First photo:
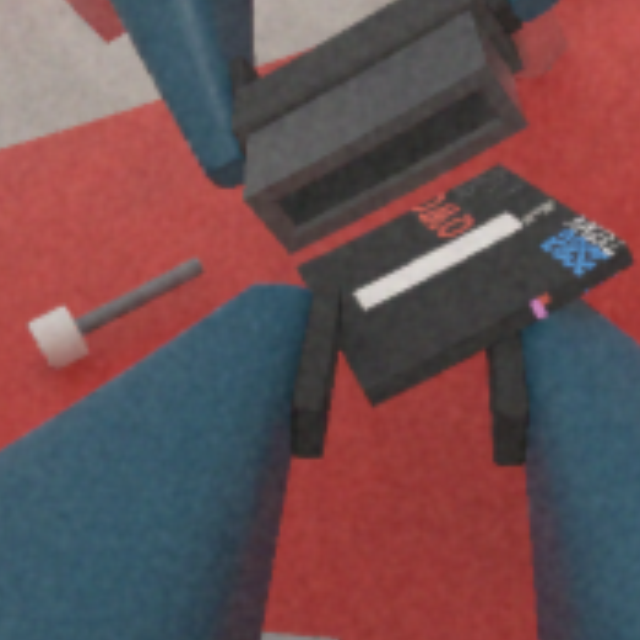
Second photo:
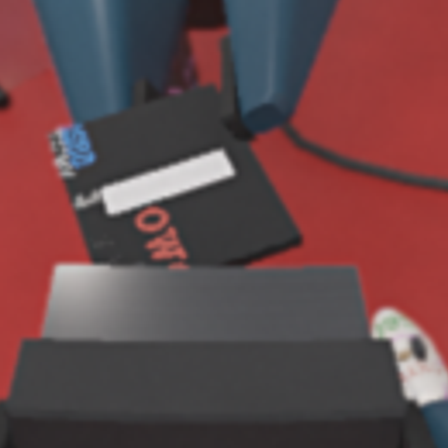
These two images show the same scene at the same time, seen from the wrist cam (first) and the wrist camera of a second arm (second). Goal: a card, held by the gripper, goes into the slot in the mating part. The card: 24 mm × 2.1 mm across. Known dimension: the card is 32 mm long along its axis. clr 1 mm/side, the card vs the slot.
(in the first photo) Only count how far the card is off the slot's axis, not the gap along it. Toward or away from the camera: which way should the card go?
Toward the camera
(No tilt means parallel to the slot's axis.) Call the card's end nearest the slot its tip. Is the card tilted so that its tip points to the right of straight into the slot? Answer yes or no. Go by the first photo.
no
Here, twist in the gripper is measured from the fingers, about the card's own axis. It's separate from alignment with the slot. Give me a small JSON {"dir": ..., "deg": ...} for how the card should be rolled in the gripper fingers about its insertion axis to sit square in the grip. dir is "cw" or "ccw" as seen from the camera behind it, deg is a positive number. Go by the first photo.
{"dir": "cw", "deg": 26}
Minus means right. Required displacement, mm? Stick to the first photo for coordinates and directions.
1.0 mm
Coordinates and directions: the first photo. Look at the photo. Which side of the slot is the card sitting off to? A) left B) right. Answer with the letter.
B
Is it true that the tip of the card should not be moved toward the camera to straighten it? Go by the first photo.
No
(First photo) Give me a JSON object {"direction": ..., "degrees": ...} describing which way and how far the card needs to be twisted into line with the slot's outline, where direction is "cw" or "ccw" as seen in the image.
{"direction": "ccw", "degrees": 10}
